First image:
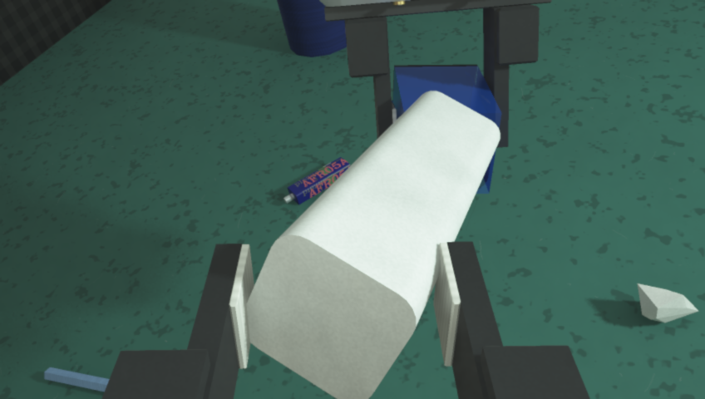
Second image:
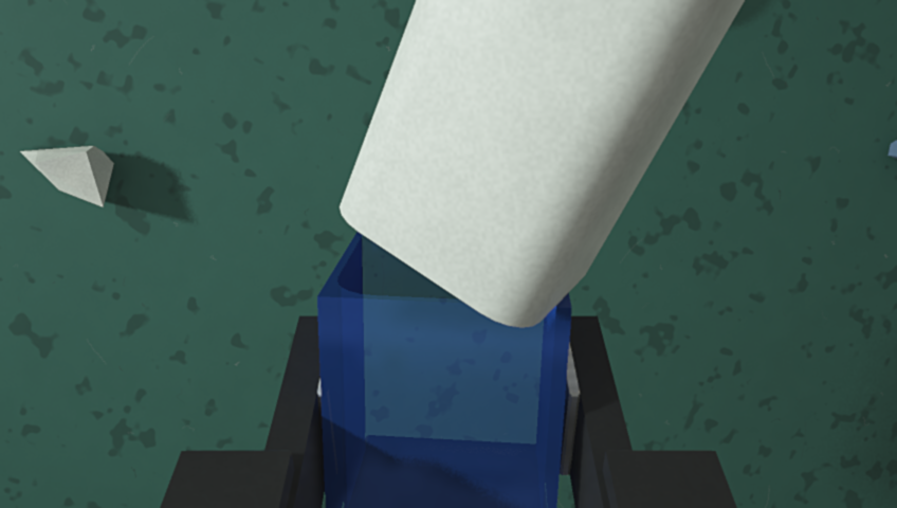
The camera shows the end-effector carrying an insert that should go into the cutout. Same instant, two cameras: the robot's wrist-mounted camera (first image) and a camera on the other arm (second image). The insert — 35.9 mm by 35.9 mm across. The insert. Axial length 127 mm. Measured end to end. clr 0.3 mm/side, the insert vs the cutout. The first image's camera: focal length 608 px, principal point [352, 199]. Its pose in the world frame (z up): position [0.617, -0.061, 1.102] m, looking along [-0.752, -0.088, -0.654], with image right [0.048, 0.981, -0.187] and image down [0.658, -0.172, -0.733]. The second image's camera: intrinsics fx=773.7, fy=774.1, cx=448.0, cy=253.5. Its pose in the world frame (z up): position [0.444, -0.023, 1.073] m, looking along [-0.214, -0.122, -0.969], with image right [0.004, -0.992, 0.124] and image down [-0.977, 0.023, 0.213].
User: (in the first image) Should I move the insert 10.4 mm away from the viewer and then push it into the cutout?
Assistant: Not yet. Swing the insert's rear end 17.2 deg to the right and 16.6 deg away from the viewer, pivoting on its tip. Turn it 22.6 deg anticlockwise, as seen from its rear end. Then make that move, and push it straight in.
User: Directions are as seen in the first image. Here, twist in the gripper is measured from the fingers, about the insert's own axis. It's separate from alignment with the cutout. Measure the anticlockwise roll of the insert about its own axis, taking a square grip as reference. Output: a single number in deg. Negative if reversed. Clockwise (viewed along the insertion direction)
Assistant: -24.4
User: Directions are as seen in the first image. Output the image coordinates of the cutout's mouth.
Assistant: [448, 155]
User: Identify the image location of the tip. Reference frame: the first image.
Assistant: [444, 144]
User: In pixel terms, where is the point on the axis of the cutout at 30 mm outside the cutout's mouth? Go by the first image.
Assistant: [460, 195]
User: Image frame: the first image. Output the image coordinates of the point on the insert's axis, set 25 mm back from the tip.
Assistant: [430, 165]
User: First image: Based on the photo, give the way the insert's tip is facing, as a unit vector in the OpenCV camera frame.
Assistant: [0.35, -0.39, 0.85]
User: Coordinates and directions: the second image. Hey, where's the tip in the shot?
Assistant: [470, 237]
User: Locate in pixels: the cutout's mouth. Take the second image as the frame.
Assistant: [451, 259]
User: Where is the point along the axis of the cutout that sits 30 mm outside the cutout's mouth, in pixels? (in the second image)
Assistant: [455, 89]
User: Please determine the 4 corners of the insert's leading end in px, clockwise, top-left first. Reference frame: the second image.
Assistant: [321, 207], [433, 162], [596, 263], [521, 340]
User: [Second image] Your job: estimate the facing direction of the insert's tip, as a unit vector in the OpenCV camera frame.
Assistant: [-0.37, 0.80, 0.47]
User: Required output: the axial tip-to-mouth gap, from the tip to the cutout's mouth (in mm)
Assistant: 7.4
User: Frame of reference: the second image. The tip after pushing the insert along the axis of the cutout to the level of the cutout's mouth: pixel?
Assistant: [469, 280]
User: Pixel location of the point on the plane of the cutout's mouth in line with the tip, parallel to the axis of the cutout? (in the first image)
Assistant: [442, 135]
